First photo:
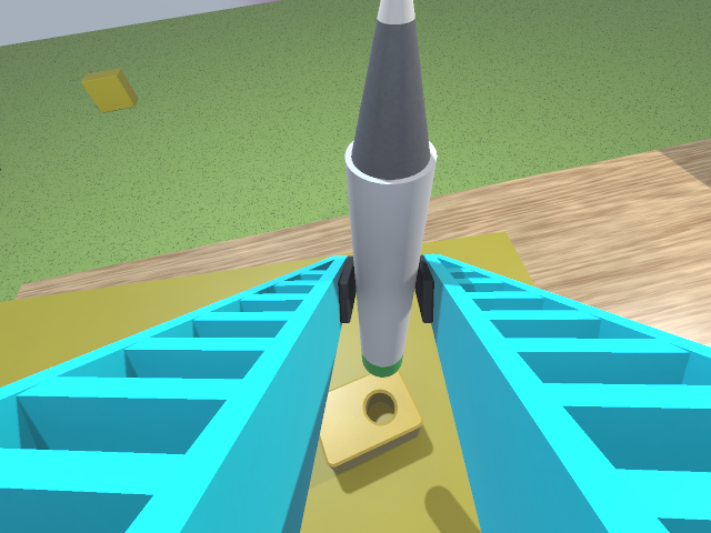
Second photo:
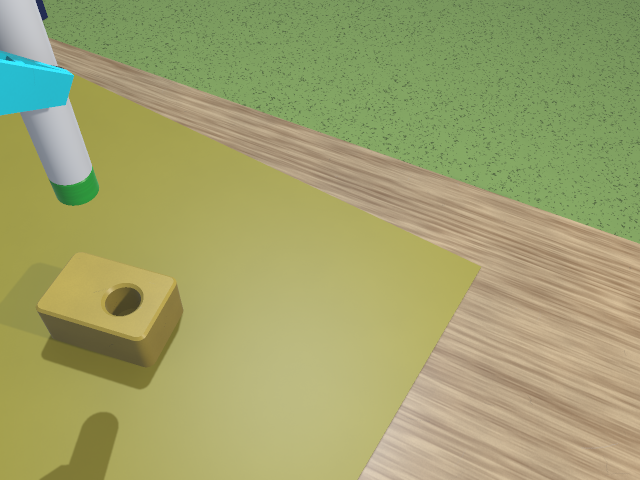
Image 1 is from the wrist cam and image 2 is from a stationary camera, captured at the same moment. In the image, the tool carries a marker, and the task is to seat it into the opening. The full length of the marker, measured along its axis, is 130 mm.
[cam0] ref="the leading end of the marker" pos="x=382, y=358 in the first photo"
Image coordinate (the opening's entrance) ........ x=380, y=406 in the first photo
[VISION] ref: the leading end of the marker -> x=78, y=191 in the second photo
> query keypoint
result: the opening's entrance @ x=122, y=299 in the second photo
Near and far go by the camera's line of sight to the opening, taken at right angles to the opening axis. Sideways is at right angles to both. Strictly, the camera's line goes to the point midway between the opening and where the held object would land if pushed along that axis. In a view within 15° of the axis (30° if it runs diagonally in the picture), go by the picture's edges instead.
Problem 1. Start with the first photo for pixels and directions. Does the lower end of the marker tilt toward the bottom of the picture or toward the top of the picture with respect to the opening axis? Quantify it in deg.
1° up
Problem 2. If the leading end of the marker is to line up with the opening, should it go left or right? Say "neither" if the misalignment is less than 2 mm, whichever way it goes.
Left
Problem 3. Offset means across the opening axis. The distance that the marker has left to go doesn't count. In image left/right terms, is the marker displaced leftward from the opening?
No
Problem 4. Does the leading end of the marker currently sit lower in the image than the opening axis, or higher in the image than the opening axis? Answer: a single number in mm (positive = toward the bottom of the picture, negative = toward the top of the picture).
2.6
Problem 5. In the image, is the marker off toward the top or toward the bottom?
Bottom
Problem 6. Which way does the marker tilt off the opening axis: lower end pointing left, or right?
Left
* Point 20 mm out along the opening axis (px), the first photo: x=379, y=397
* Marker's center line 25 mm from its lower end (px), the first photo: x=383, y=332
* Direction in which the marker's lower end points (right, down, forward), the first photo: [0.05, 0.60, 0.80]
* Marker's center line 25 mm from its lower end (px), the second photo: x=60, y=147
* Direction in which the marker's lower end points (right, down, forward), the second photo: [-0.05, 0.62, 0.78]
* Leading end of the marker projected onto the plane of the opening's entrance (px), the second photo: x=121, y=305
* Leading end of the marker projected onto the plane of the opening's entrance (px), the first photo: x=384, y=411
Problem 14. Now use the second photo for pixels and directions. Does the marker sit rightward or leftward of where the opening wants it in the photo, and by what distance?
Leftward, 1.4 mm
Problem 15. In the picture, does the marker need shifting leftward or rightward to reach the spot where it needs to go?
It needs shifting rightward.
